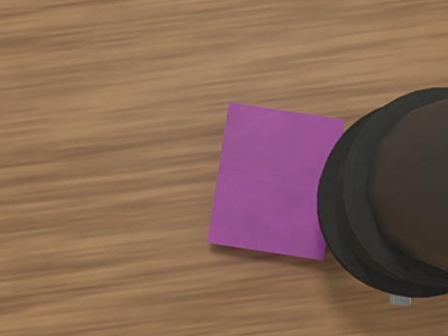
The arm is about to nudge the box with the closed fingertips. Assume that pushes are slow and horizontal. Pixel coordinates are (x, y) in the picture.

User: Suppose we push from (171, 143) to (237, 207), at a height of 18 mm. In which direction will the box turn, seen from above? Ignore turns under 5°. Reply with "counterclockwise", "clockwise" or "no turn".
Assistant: counterclockwise
